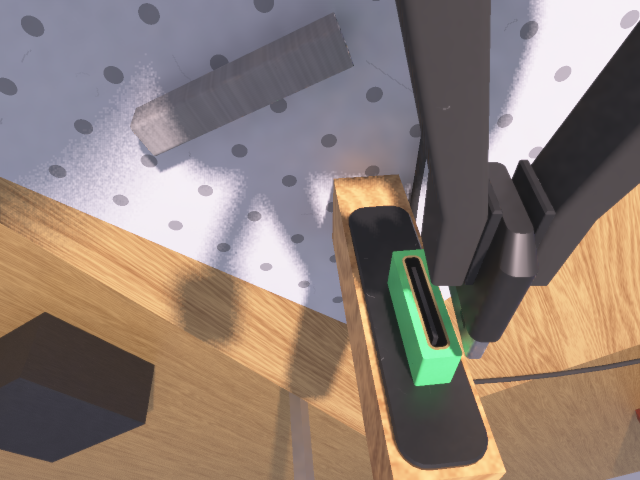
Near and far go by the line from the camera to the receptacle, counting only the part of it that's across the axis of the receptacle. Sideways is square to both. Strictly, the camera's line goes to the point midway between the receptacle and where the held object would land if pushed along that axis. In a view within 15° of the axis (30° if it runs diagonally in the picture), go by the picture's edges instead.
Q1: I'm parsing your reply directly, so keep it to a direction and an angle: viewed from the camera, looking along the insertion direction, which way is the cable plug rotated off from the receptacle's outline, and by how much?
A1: clockwise 5.8°
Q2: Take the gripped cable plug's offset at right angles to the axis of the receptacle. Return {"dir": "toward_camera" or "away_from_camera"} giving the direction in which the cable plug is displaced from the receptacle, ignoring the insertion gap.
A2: {"dir": "toward_camera"}
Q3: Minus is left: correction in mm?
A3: -11 mm
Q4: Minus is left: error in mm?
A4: 11 mm
